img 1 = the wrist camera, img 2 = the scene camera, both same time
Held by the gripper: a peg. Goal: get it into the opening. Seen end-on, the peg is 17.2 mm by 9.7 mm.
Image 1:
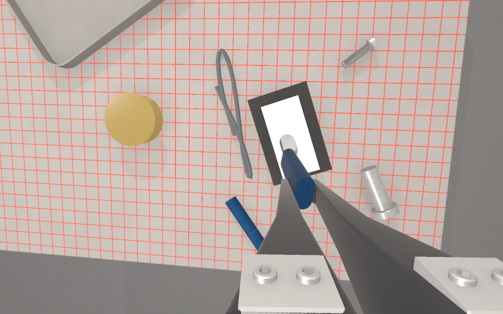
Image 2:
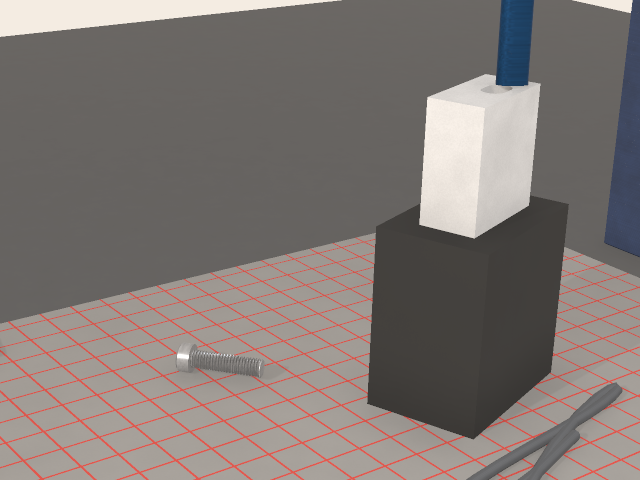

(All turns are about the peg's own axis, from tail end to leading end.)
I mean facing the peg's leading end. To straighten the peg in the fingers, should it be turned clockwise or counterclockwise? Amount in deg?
clockwise, 11°
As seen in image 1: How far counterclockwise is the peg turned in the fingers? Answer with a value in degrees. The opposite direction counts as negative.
-11
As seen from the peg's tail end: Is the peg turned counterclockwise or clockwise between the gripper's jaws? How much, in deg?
clockwise, 11°
